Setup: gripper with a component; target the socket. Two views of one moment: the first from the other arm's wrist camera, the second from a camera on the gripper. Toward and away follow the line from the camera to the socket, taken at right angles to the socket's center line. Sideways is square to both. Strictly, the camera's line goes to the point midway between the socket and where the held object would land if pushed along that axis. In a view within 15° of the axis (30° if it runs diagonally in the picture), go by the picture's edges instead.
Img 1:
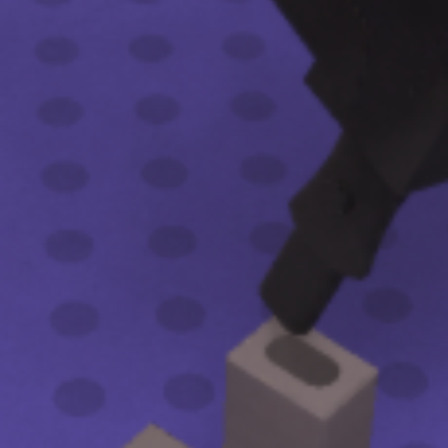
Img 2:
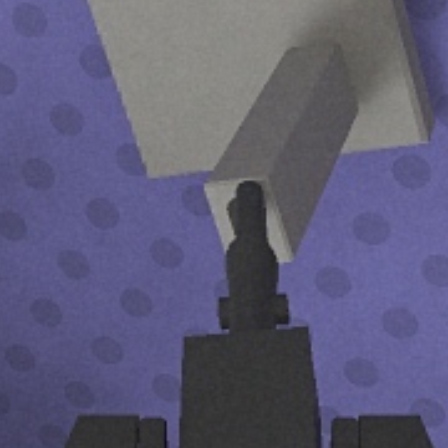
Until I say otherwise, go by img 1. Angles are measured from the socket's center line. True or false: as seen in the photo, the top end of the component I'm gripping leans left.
False

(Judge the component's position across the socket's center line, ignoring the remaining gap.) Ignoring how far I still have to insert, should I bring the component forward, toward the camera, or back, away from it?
I should bring it forward.

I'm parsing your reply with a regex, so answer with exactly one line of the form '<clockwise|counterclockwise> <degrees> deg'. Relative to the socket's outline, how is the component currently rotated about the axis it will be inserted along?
clockwise 11 deg

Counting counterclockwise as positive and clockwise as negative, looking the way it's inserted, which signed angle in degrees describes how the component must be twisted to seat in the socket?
11°

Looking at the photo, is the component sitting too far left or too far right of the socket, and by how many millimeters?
Too far left, 2.0 mm

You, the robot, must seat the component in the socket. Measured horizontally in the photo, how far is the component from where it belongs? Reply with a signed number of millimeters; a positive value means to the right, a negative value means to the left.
-2.0 mm
